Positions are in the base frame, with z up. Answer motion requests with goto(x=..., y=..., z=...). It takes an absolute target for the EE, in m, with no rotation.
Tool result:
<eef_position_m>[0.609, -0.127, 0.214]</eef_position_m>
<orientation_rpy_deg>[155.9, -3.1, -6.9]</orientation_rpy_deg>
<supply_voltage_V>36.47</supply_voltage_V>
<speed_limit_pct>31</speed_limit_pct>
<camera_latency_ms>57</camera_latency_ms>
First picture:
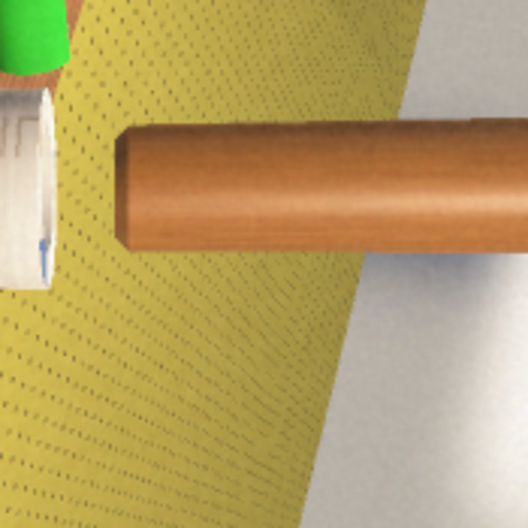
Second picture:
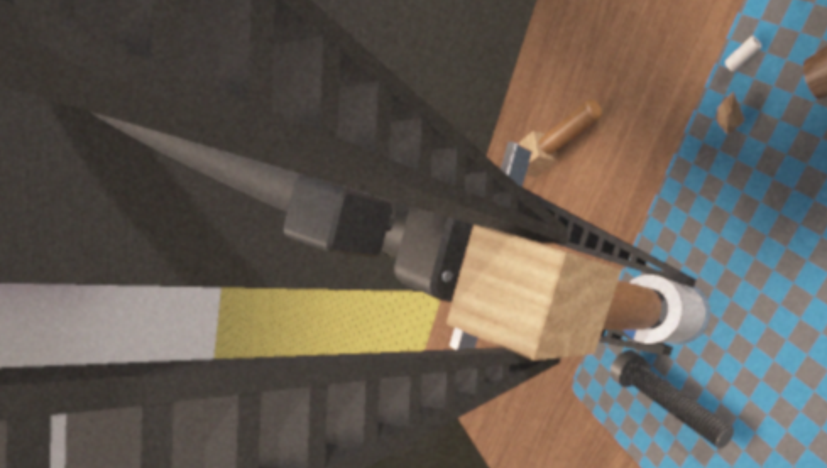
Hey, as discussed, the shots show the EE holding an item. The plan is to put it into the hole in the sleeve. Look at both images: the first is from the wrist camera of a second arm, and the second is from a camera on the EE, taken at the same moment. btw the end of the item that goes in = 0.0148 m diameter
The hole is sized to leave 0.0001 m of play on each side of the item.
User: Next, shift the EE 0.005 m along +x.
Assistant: goto(x=0.614, y=-0.127, z=0.214)
